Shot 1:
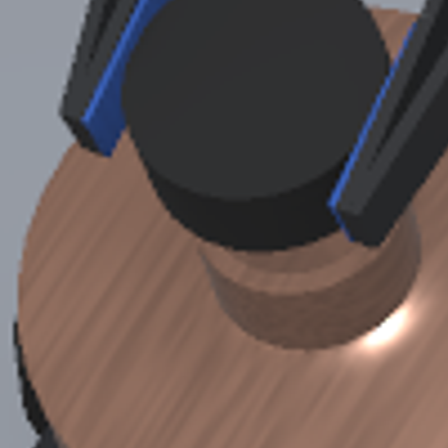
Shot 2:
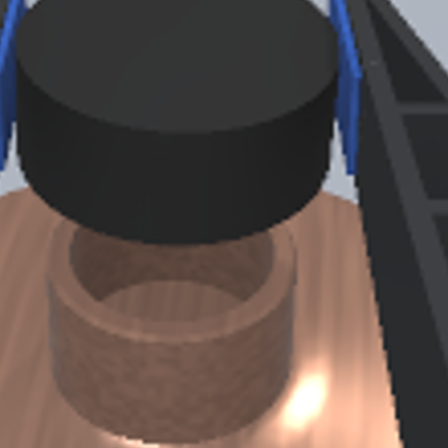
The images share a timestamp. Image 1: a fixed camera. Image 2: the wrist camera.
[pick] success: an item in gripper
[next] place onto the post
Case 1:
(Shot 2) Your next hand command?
It's lined up and straight, so slide it straight on.
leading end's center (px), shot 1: (276, 136)
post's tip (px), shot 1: (295, 196)
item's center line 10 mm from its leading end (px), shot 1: (256, 87)
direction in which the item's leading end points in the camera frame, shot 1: [0.19, 0.39, 0.90]
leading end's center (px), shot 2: (174, 148)
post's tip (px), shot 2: (172, 250)
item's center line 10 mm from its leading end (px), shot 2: (177, 53)
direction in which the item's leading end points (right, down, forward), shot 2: [-0.04, 0.89, 0.45]
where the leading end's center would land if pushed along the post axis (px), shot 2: (173, 251)
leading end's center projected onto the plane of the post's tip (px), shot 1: (295, 194)
